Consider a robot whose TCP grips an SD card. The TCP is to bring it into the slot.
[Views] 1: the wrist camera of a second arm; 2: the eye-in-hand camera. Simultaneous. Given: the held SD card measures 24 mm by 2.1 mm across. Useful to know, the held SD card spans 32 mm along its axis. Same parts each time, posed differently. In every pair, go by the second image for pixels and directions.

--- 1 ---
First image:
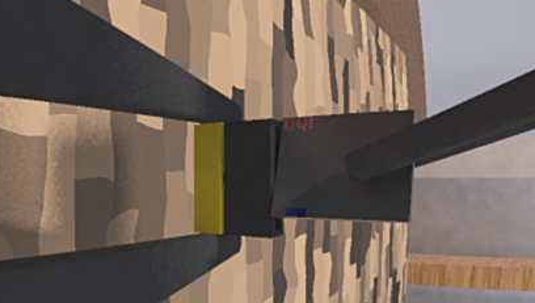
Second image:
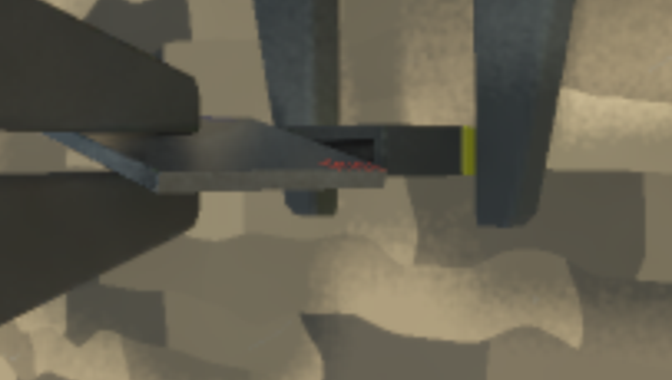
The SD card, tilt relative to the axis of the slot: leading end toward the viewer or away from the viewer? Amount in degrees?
0.1° away
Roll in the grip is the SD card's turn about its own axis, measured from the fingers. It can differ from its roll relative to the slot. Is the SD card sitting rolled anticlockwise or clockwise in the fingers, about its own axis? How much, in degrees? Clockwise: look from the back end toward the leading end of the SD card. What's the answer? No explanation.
15.2° clockwise
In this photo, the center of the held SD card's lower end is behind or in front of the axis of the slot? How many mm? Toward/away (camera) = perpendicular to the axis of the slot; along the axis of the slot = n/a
2.7 mm in front

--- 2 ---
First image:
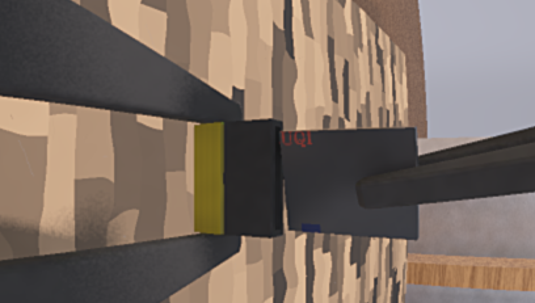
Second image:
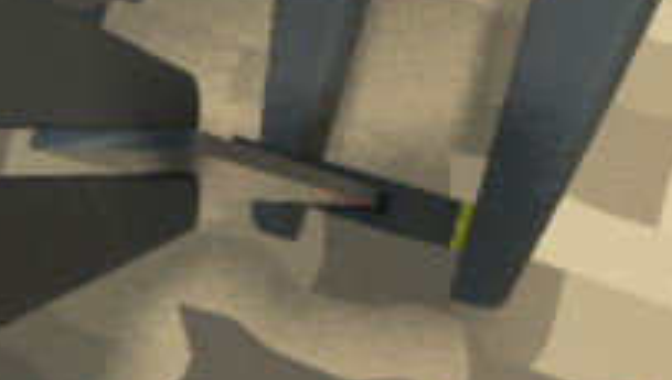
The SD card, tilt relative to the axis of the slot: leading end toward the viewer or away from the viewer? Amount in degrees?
1.0° toward
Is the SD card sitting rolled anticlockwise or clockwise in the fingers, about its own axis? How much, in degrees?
0.6° clockwise
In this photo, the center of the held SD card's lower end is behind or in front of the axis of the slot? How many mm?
0.8 mm behind

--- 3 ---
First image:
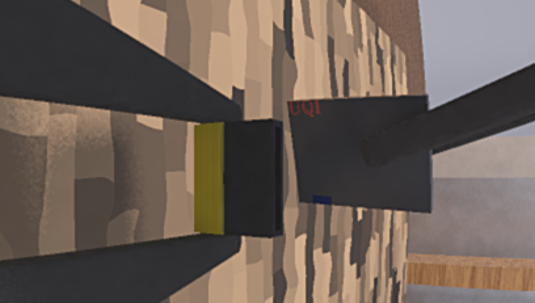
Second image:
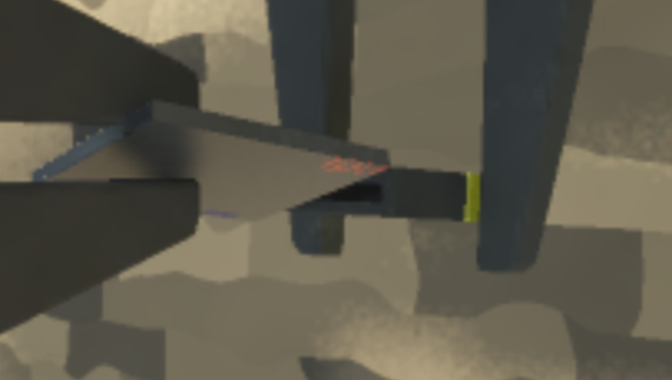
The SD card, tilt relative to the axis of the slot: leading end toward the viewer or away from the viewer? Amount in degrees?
2.8° toward
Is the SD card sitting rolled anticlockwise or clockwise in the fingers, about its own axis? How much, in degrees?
17.3° anticlockwise
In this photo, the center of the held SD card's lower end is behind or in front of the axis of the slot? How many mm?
6.1 mm in front
